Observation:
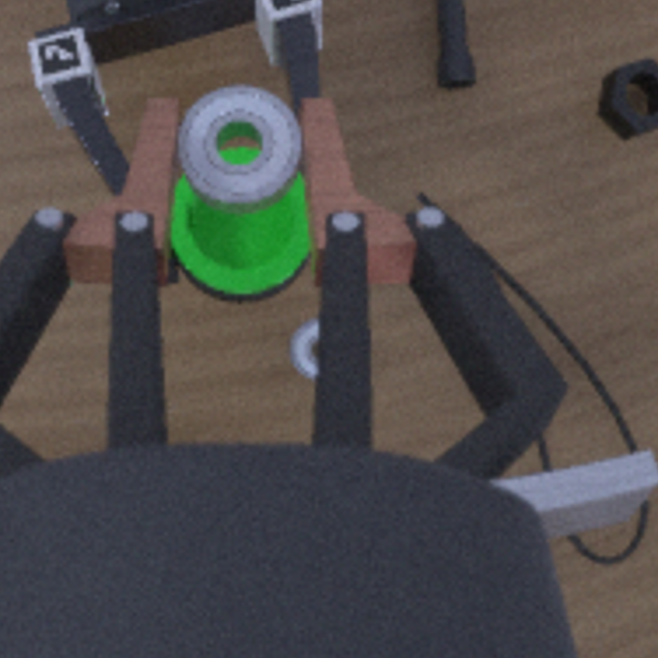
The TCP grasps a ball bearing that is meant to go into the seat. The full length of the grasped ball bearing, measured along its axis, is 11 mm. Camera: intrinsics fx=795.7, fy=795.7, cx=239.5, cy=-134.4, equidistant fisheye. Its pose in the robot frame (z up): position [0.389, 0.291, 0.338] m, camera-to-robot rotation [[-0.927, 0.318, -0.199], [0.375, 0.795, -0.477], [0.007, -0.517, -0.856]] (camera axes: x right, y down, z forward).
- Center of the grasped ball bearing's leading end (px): (241, 157)
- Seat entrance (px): (242, 217)
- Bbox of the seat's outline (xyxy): [188, 167, 295, 268]
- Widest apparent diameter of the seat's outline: 107 px
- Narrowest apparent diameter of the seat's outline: 101 px
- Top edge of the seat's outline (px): (242, 167)
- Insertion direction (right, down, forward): [0.00, 0.58, 0.81]
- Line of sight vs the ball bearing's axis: 16.7 degrees
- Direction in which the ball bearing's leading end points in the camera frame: [0.03, 0.61, 0.79]
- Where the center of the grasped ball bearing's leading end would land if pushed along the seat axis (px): (240, 185)
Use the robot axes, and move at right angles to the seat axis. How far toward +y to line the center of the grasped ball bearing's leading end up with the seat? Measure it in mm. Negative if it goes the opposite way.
7.9
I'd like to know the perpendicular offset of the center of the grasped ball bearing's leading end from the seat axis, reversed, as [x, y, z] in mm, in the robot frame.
[2.8, 7.9, 0.6]
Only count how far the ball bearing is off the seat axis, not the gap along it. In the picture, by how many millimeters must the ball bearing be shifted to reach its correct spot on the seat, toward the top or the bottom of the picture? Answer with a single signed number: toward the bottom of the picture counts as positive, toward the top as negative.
+8.4 mm
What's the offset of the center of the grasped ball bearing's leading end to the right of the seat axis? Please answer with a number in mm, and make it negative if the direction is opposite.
-0.3
